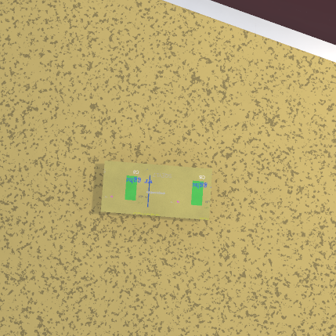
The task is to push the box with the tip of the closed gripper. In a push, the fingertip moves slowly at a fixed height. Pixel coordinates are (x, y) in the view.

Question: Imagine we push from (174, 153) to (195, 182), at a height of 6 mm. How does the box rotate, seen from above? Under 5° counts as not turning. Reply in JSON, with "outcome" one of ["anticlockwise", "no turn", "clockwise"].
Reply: {"outcome": "clockwise"}
